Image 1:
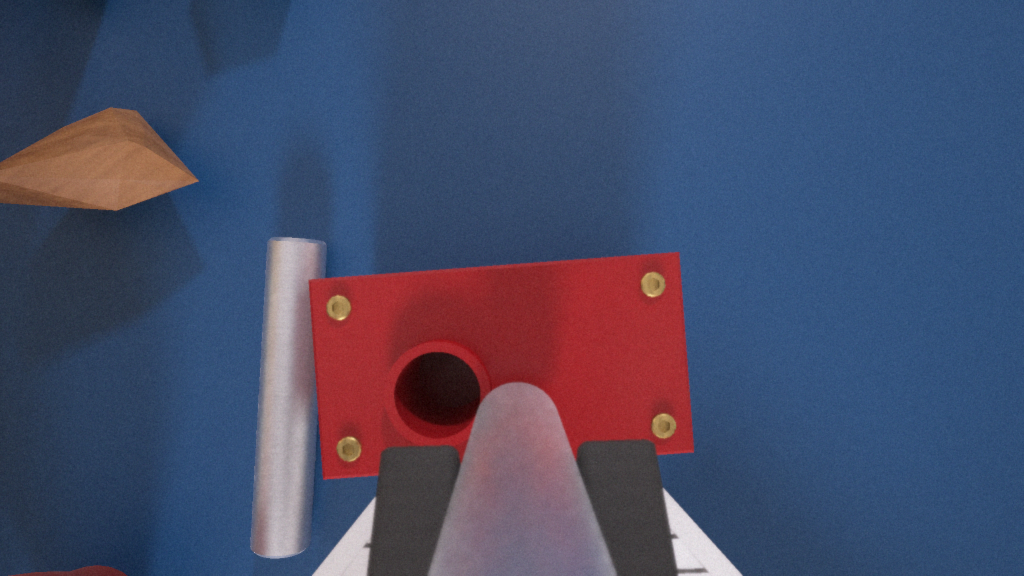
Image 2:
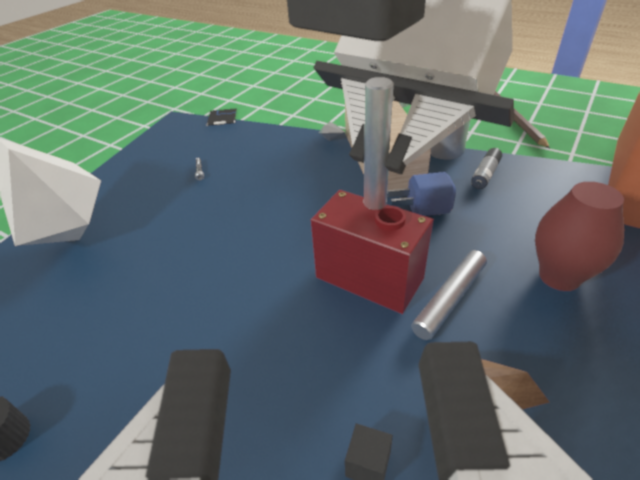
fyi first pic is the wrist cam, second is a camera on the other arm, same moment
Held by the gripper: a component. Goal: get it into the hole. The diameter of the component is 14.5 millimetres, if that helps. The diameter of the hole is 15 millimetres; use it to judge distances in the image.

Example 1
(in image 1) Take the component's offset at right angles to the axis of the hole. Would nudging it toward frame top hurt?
No
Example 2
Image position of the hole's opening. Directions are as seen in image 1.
x=437, y=395
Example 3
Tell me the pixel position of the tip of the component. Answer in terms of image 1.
x=517, y=423
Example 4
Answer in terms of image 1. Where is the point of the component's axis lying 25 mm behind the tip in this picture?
x=518, y=462
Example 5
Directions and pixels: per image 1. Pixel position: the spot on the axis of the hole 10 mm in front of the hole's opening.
x=429, y=405
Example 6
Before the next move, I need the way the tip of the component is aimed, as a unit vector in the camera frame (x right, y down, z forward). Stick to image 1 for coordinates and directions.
[0.00, 0.00, 1.00]
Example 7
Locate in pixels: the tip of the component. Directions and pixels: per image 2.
x=375, y=203
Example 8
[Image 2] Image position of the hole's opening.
x=390, y=215
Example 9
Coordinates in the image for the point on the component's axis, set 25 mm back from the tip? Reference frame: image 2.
x=376, y=170
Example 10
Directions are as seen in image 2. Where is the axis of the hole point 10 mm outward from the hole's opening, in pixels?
x=391, y=202
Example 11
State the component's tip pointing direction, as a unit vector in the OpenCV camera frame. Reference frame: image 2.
[0.06, 0.74, 0.67]
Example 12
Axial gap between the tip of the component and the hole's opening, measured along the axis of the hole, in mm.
0.1 mm
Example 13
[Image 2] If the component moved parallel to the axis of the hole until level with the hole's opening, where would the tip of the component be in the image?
x=375, y=203
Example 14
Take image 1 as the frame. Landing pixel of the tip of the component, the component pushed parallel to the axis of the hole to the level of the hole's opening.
x=517, y=423
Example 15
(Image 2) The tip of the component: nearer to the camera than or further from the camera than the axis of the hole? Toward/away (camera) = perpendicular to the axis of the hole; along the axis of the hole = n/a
further
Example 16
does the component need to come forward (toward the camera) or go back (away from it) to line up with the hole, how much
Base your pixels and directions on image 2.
forward, 10.9 mm
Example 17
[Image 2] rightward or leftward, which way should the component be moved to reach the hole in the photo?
rightward
